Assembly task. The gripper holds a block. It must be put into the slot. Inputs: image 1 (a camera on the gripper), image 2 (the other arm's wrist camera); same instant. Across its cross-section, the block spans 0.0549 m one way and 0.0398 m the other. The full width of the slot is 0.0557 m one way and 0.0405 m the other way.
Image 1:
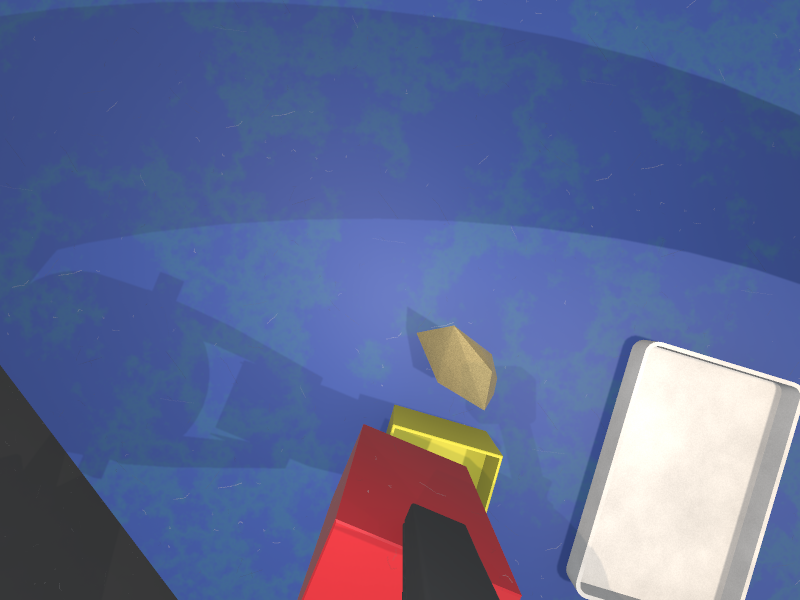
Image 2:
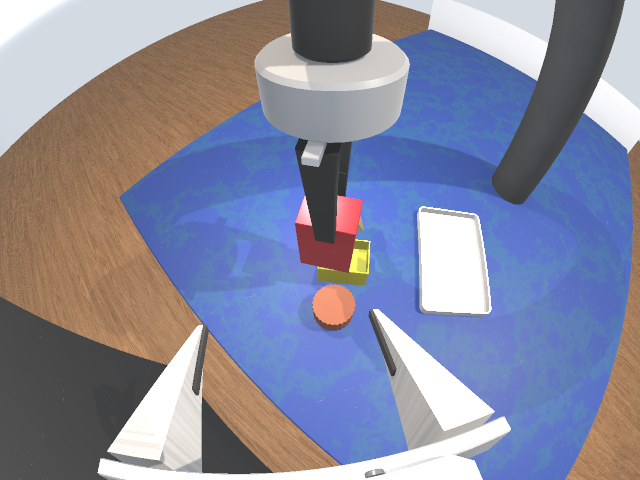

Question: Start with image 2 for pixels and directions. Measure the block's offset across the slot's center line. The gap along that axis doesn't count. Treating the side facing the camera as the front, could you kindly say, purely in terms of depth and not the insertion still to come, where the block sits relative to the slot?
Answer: In front of it

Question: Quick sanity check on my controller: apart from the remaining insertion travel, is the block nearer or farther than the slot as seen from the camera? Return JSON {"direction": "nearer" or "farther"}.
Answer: {"direction": "nearer"}

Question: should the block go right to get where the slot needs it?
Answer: yes

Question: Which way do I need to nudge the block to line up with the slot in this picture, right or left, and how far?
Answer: Right, 18.8 mm

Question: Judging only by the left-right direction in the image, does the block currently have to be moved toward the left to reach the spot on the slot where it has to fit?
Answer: No

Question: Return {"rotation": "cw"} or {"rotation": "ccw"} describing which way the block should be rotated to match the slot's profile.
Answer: {"rotation": "ccw"}

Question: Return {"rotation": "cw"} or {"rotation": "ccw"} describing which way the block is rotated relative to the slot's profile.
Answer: {"rotation": "cw"}
